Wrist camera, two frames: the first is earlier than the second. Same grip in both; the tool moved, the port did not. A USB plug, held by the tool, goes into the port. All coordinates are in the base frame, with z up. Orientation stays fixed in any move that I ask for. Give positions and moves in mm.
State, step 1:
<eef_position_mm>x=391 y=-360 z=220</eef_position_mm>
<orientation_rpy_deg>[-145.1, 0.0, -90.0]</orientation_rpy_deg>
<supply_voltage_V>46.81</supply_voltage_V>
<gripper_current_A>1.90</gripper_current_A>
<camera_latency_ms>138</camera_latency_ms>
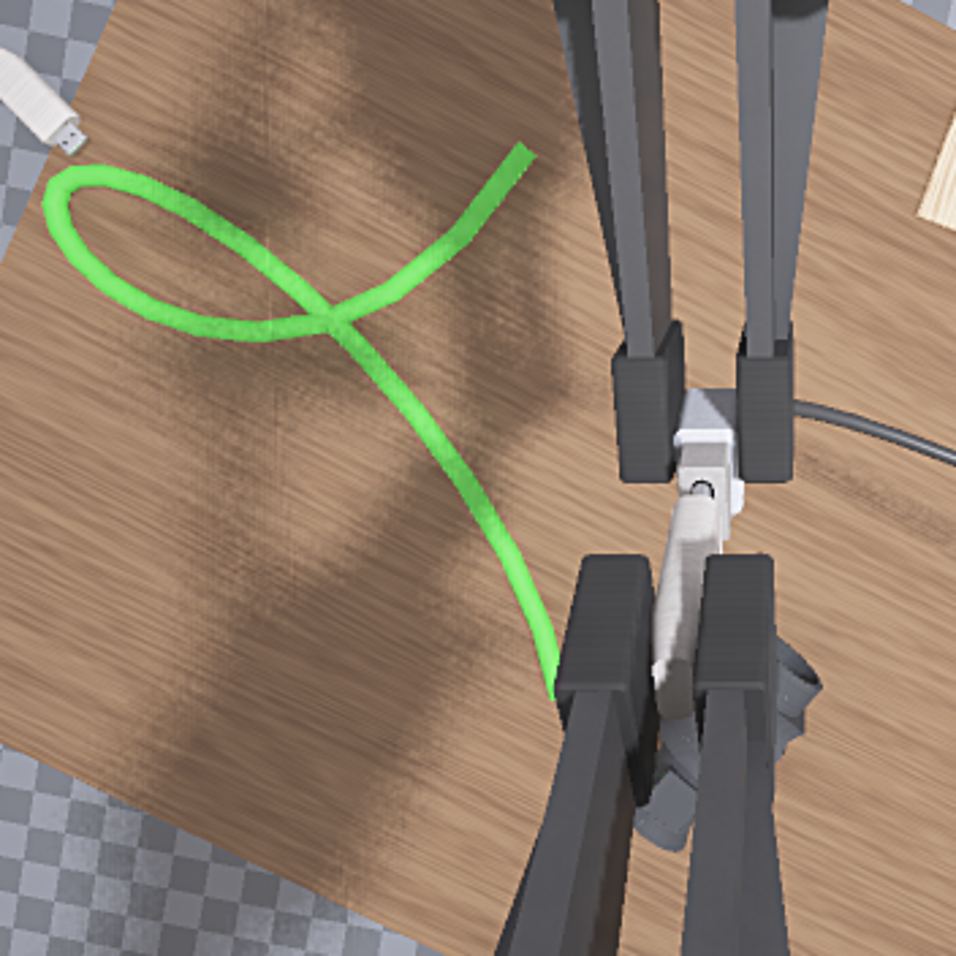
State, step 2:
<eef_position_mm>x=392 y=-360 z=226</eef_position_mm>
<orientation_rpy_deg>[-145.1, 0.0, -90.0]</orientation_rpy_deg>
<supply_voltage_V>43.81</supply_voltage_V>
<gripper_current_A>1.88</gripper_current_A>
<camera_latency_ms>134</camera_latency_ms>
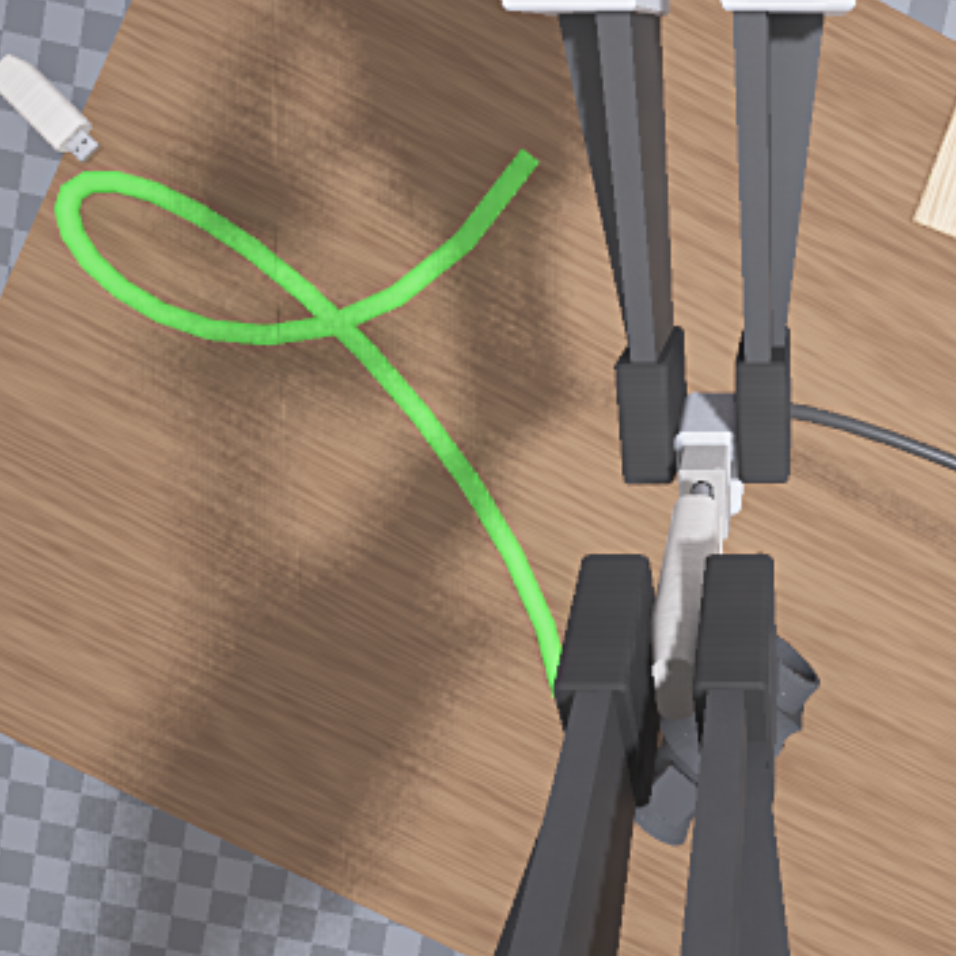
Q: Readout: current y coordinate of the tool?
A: -360
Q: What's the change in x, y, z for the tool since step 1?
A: x=1 y=0 z=6
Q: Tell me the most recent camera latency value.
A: 134 ms
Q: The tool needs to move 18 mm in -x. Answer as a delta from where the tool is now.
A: x=-18 y=0 z=0
